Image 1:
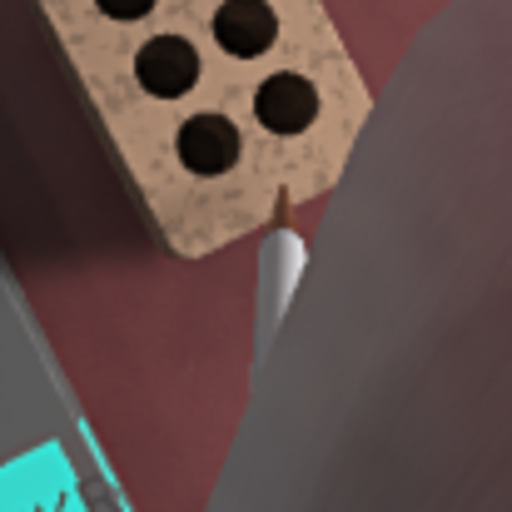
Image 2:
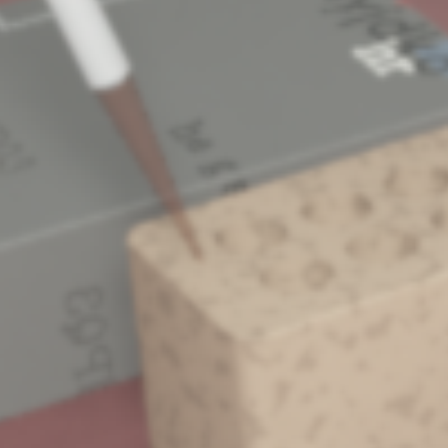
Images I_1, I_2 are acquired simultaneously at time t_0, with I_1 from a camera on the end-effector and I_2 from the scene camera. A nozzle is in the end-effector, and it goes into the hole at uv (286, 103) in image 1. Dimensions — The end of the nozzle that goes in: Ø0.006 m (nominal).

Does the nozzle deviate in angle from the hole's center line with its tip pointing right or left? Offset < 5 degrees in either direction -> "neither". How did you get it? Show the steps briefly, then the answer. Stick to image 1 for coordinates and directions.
Tip at [283, 186]
50 mm back along its center line: [280, 299]
If it were straight, that would be at [336, 169]
The difference has a component of 51.4 px left
At about 7.7 px/mm, that's 51.4 / 7.7 = 6.7 mm
Its back end leans asin(6.7 / 50) = 8° that way, so its tip points right
=> Right

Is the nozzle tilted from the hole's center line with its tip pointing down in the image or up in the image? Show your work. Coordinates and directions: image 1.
Tip at [283, 186]
50 mm back along its center line: [280, 299]
If it were straight, that would be at [336, 169]
The difference has a component of 130.5 px down in the image
At about 7.78 px/mm, that's 130.5 / 7.78 = 16.8 mm
Its back end leans asin(16.8 / 50) = 20° that way, so its tip points up in the image
=> Up

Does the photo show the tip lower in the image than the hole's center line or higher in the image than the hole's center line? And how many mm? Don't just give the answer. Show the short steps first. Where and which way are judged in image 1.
Tip at [283, 186], hole at [286, 103]
Gap along the axis ≈ 3.0 mm
Pushed straight in, it lands at [280, 186]
Its miss has a component of 83.3 px down in the image
Scale that way ≈ 6.05 px/mm
Offset = 83.3 / 6.05 = 13.8 mm
=> Lower, 13.8 mm
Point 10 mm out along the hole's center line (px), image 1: [295, 97]
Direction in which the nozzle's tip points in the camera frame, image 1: [0.00, -0.44, 0.90]
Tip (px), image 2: [201, 260]
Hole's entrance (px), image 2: [296, 274]
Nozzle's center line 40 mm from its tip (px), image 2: [83, 23]
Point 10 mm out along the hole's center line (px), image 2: [291, 215]
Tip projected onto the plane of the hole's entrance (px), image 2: [203, 278]
